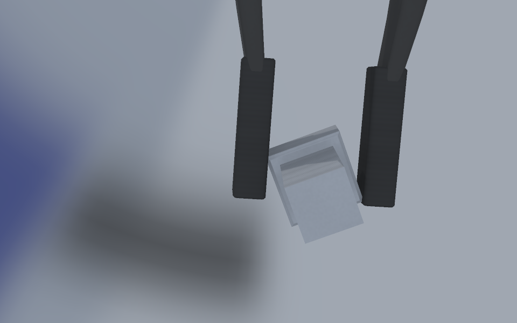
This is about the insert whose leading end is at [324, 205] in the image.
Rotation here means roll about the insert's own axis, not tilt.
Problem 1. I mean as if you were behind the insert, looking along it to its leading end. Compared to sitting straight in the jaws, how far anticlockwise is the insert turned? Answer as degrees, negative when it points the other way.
-25
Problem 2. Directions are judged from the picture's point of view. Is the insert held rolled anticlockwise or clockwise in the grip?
anticlockwise
